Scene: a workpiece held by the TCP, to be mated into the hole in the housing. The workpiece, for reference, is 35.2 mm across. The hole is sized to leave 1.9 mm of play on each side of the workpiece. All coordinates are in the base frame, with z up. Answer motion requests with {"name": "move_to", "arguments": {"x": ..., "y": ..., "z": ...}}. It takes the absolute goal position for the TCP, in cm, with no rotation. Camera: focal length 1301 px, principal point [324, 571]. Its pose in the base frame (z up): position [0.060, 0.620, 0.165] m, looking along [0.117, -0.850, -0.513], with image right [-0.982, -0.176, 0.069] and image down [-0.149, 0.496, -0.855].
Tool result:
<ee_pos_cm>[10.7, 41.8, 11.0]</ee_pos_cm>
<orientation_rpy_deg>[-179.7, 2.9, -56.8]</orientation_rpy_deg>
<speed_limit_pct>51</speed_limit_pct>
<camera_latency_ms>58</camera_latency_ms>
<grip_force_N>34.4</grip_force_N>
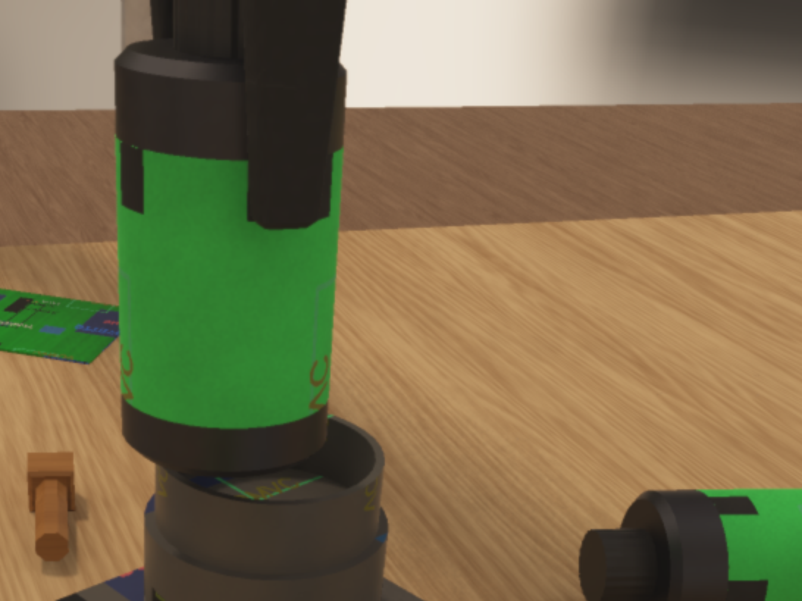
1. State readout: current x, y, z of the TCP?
[10.7, 41.8, 11.0]
